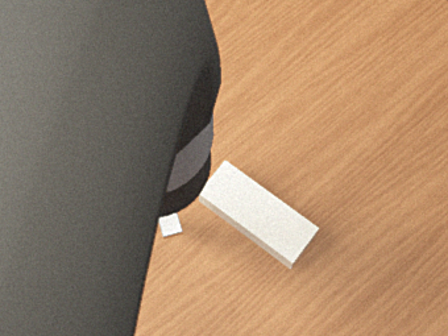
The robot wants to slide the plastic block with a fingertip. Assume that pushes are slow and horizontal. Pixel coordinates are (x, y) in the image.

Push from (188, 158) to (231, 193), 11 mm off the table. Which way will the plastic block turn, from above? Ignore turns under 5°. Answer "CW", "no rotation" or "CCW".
no rotation
